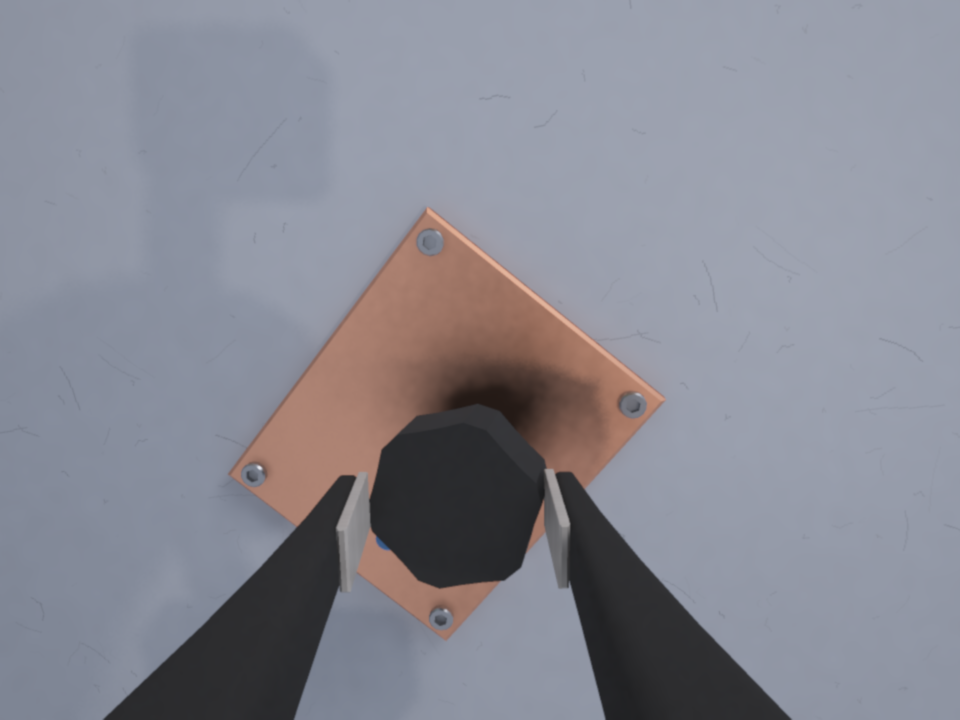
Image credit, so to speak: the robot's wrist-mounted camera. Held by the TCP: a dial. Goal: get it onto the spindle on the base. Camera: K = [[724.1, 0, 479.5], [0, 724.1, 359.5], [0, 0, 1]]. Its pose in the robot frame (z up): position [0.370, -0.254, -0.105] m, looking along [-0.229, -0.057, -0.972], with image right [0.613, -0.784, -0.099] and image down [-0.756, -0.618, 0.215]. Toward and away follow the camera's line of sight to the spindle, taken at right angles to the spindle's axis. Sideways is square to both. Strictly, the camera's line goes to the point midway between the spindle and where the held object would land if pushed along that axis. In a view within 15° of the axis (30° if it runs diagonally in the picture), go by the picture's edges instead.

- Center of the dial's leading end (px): [466, 482]
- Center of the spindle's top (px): [386, 540]
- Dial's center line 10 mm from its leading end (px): [455, 501]
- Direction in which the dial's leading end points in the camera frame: [0.21, -0.21, 0.95]
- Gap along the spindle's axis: 2 mm
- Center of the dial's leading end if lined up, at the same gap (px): [384, 545]
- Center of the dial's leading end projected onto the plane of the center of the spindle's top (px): [467, 478]
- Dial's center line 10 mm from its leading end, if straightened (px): [460, 501]

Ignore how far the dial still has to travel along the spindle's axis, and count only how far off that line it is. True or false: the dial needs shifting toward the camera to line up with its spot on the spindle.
False

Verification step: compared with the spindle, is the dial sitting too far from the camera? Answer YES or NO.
NO

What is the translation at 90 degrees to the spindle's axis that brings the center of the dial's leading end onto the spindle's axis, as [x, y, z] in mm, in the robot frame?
[-23.1, 4.9, 0.0]

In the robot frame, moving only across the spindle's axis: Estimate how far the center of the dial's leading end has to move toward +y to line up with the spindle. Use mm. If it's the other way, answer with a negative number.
5

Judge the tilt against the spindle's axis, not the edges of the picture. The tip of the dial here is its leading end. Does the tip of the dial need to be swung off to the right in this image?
No.

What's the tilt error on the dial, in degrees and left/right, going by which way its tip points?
6° right

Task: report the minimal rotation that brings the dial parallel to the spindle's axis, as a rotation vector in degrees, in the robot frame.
[5, 4, 0]

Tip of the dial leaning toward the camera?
Yes

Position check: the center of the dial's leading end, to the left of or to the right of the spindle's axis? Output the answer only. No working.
Right

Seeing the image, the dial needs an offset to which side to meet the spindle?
The left

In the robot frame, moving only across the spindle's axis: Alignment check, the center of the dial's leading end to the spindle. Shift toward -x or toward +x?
-x
